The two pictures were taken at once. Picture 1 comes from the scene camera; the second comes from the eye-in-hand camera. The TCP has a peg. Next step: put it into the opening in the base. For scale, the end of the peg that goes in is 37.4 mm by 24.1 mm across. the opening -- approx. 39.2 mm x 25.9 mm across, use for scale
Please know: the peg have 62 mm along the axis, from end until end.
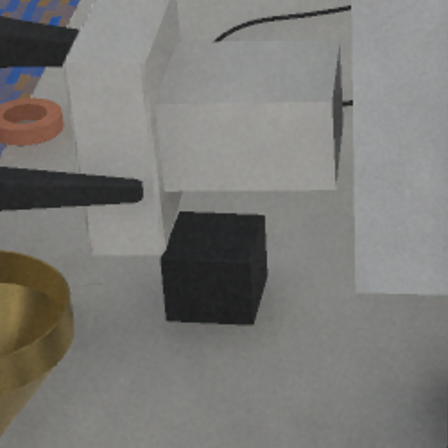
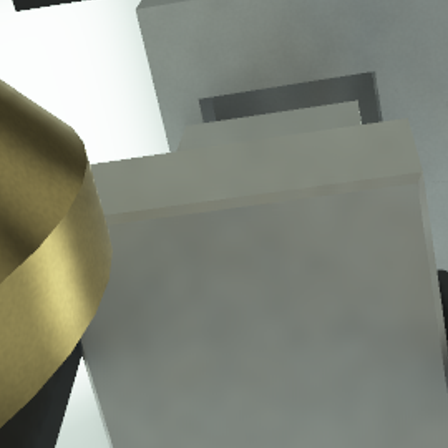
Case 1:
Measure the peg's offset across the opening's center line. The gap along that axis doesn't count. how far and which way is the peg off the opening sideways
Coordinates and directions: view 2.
3.3 mm left
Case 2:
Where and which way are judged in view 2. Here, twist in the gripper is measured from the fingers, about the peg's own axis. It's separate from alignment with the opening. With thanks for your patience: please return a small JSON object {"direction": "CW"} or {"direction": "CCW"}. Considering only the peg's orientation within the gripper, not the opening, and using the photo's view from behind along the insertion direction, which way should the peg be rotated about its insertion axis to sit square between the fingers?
{"direction": "CW"}
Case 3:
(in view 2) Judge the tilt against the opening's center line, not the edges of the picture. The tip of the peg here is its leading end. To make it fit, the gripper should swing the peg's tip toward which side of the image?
Left
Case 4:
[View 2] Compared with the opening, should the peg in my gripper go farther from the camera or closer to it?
It should go closer to the camera.
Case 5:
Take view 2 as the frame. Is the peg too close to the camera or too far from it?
Too far
